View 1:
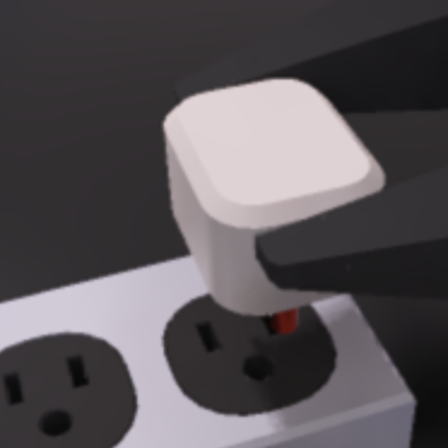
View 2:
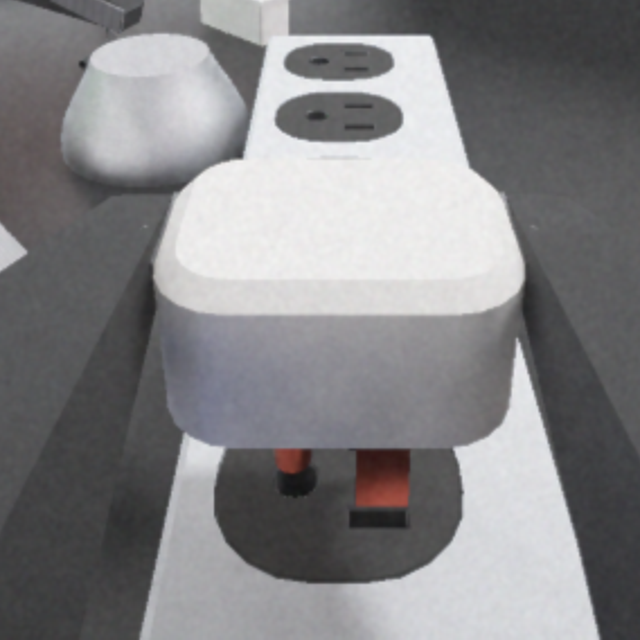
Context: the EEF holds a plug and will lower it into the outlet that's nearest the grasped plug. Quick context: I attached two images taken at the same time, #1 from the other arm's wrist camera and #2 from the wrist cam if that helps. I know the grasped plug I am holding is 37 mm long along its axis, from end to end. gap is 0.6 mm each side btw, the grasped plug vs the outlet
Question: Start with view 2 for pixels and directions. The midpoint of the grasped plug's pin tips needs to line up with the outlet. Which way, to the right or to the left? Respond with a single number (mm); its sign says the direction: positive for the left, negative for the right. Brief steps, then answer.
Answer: Tip at [339, 460], outlet at [338, 477]
Gap along the axis ≈ 8.7 mm
Pushed straight in, it lands at [339, 509]
Its miss has a component of 0.2 px to the right
Scale that way ≈ 7.41 px/mm
Offset = 0.2 / 7.41 = 0.0 mm
Final answer: 0.0
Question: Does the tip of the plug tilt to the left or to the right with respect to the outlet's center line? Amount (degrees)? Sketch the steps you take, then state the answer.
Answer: Tip at [339, 460]
30 mm back along its center line: [339, 266]
If it were straight, that would be at [338, 266]
The difference has a component of 0.1 px to the right
At about 8.86 px/mm, that's 0.1 / 8.86 = 0.0 mm
Its upper end leans asin(0.0 / 30) = 0° that way
Final answer: 0 deg
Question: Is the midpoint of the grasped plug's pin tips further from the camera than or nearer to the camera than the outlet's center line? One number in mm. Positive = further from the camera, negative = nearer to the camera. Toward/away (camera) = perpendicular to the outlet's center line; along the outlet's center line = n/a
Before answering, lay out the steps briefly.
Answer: View 2: tip at [339, 460], outlet at [338, 477]
View 1: tip at [272, 305], outlet at [248, 345]
Let g be the gap along the axis, d the offset away from view 2's camera, and s the offset to the right in view 2
s ≈ 0.0 mm
In view 2 it looks 1.9 mm out along the axis: 0.66 g + 0.75 d = 1.9
In view 1 it looks 7.2 mm out along the axis: 0.69 g - 0.21 d + 0.69 s = 7.2
Solving: g = 8.8 mm, d = -5.2 mm
Final answer: -5.2
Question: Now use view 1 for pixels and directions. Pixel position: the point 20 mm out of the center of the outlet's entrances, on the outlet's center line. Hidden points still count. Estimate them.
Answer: [244, 266]
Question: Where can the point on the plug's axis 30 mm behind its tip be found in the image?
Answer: [269, 172]
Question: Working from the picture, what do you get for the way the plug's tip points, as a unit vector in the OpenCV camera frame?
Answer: [-0.02, 0.74, 0.67]
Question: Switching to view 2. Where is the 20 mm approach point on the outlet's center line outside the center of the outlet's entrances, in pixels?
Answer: [338, 364]
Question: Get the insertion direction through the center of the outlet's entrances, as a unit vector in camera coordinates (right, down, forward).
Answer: [0.00, 0.91, 0.42]
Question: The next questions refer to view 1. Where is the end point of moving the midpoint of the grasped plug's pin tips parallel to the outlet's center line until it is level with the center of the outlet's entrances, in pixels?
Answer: [273, 338]
